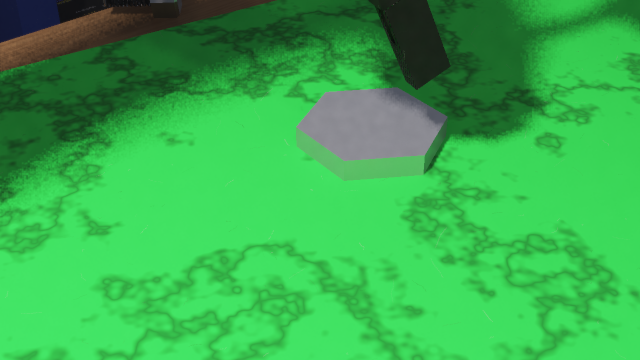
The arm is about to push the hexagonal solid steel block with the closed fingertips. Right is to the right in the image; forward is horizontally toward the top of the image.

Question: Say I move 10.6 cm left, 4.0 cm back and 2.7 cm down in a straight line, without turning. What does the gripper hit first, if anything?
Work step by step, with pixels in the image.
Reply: Path of the gripper's tip: [428, 74] to [222, 160]
Height above the table: 4.9 cm to 2.1 cm
Nothing is in the way.
Answer: Nothing
